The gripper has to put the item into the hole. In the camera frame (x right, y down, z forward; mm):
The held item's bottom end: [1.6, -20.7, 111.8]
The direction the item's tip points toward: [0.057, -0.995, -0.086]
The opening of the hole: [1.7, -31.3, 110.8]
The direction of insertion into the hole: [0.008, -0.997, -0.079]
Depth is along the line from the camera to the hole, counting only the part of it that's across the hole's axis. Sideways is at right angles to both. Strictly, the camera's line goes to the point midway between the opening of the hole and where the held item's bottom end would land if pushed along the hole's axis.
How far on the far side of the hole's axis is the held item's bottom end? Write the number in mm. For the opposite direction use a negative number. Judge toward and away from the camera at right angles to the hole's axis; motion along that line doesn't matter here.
0.1
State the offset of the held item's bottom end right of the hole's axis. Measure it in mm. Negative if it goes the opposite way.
-0.1
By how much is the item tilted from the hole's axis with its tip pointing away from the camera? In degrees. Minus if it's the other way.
0
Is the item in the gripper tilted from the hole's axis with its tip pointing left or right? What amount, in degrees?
Right, 3 degrees
